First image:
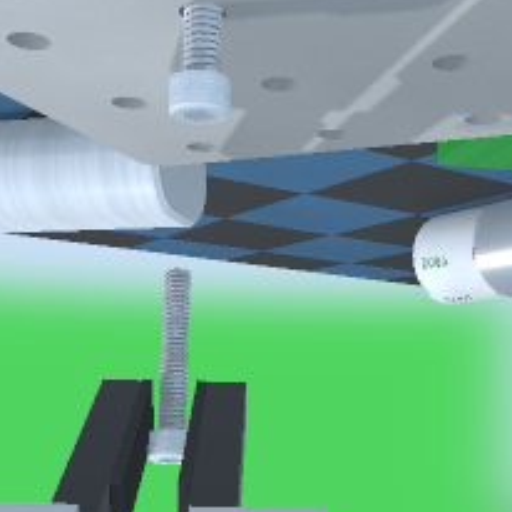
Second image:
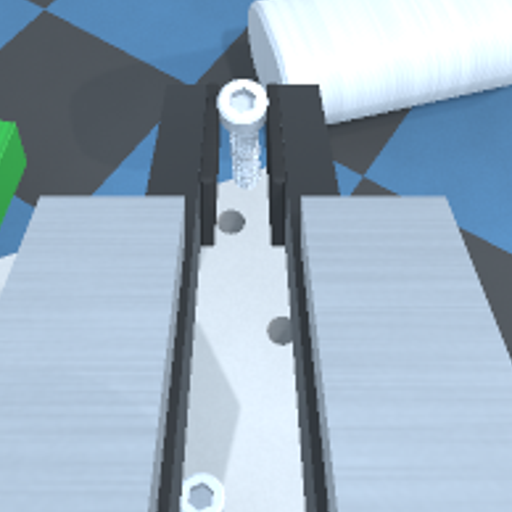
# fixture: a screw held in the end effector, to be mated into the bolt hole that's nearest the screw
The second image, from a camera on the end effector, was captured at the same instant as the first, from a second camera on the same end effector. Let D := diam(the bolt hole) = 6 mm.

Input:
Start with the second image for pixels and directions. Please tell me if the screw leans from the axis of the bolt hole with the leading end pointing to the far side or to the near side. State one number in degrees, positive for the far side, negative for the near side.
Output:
14

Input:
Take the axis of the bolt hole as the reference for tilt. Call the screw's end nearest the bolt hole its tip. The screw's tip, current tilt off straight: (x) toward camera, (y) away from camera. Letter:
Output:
y

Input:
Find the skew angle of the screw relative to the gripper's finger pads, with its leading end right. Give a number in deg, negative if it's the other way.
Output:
1

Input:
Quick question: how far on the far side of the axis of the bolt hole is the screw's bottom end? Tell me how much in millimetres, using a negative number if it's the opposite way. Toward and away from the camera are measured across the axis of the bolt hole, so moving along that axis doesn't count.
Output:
-6.1

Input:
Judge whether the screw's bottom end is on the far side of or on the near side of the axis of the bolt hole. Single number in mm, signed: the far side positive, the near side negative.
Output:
-6.1

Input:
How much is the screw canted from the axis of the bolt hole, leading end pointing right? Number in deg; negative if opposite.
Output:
1

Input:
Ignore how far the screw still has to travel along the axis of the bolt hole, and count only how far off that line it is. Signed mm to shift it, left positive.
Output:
3.2 mm

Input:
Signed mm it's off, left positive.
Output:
-3.2 mm
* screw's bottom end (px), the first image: [177, 272]
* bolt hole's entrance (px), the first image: [202, 147]
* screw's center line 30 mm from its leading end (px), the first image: [171, 435]
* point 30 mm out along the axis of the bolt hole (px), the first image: [197, 302]
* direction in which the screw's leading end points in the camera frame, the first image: [-0.01, -0.93, 0.38]
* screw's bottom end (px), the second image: [246, 177]
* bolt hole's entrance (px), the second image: [230, 221]
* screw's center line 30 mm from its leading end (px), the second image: [243, 111]
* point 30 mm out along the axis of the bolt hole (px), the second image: [229, 136]
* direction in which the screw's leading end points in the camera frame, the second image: [0.02, 0.44, 0.90]
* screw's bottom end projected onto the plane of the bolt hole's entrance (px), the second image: [246, 247]
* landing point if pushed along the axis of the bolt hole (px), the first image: [182, 137]

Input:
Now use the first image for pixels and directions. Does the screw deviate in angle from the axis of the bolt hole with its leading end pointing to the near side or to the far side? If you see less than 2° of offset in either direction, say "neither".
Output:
far side

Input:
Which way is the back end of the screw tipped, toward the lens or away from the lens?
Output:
Toward the lens
